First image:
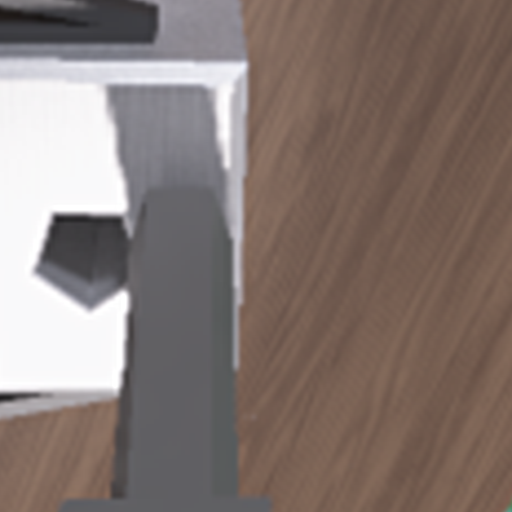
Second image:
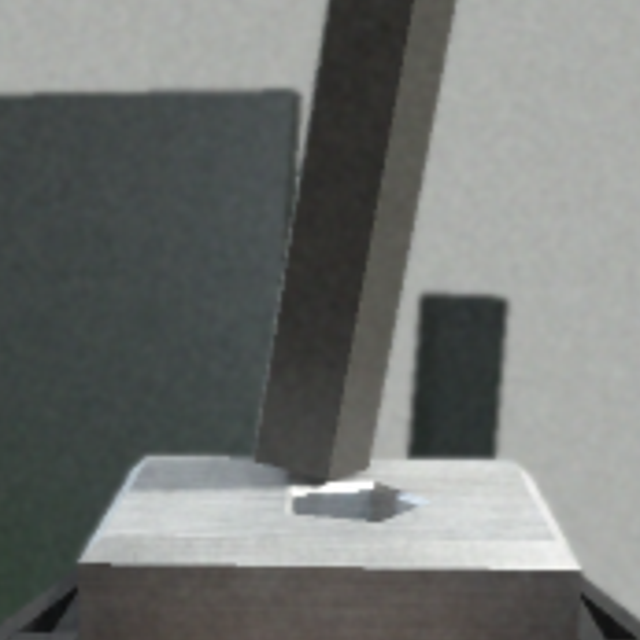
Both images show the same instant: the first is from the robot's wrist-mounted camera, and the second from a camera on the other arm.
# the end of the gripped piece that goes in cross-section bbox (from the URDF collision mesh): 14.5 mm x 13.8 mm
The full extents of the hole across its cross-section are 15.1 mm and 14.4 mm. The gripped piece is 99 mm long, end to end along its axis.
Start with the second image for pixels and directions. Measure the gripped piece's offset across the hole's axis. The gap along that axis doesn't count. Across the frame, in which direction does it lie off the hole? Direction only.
left

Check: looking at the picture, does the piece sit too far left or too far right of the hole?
Too far left

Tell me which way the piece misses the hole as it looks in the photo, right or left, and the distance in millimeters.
Left, 5.3 millimeters

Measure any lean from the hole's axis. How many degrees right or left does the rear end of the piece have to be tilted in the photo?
9° left.

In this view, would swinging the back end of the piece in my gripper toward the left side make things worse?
No

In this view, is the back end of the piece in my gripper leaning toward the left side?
No

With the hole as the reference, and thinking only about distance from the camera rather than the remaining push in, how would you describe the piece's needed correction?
Closer to the camera
